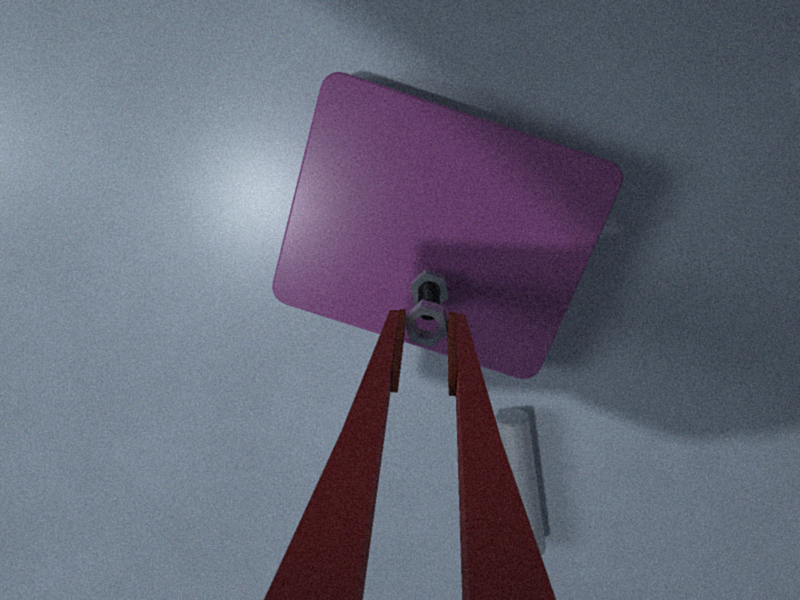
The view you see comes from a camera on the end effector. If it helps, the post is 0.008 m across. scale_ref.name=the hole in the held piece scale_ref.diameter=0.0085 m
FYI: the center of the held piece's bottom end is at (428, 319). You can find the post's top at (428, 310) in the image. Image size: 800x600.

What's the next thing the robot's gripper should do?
Swing the held piece's rear end 5° to the right and 3° toward the viewer, pivoting on its leading end. Shift the held piece 3.0 mm toward the viewer. Then guide it straight on.
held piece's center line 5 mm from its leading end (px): (426, 325)
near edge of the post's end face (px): (429, 299)
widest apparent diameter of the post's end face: 23 px
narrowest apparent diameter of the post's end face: 22 px
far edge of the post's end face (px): (428, 320)
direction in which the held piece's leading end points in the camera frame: [0.15, -0.33, 0.93]
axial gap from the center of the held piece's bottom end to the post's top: 0.8 mm
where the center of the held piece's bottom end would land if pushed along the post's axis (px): (428, 318)
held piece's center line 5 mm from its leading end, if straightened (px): (427, 324)
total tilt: 6°
